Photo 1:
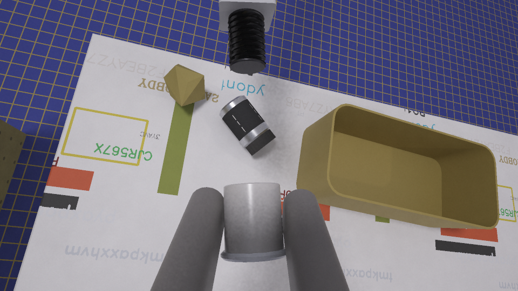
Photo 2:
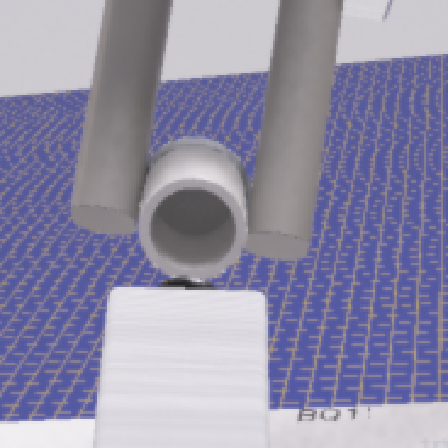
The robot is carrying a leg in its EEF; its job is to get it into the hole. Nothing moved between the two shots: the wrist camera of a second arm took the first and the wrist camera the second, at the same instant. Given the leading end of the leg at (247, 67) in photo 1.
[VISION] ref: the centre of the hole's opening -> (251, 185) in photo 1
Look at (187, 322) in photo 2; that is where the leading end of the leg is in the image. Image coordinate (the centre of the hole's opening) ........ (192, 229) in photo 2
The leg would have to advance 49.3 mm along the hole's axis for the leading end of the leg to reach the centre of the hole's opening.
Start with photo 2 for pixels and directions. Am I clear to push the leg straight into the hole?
Not yet. Swing the leg's rear end 6° away from the camera, pivoting on its tip. Then push it straight in.
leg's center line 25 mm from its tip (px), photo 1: (245, 12)
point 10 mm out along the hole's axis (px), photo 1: (250, 159)
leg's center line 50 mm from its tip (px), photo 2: (182, 432)
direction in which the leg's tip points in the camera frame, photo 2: [-0.01, -0.30, 0.95]
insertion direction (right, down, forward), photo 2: [0.00, -0.39, 0.92]
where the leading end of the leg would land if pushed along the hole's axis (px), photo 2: (191, 228)
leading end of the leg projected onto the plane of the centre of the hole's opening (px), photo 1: (252, 185)
